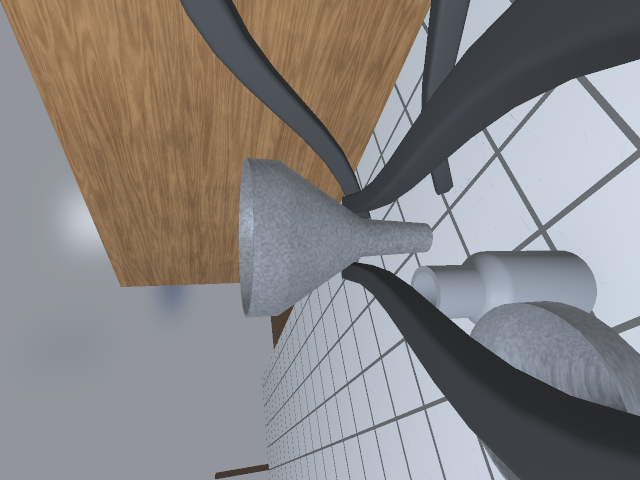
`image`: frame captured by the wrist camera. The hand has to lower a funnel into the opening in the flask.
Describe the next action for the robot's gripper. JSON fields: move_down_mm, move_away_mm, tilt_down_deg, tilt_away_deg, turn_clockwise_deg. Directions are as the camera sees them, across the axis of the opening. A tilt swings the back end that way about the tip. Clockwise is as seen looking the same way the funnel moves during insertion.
{"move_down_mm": 21.0, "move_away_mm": 2.6, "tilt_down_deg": 0, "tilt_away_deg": 0, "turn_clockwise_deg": 0}

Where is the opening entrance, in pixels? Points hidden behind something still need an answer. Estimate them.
x=424, y=292

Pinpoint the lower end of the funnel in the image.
x=424, y=237

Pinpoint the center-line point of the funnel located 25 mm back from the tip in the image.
x=363, y=237

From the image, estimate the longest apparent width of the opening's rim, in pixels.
43

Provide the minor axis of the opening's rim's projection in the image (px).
23

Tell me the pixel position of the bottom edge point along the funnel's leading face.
x=425, y=252

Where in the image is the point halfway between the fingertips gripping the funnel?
x=347, y=237

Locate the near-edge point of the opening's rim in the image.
x=436, y=294

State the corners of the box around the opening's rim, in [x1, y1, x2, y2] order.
[413, 271, 437, 314]

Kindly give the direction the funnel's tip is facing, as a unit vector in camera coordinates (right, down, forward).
[0.96, 0.00, 0.28]

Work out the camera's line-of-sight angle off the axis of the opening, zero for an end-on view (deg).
58

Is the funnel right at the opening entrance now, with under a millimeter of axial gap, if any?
Yes

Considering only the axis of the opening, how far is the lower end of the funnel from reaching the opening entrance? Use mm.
0.6 mm

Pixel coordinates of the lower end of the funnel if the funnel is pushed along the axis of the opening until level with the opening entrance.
x=425, y=237
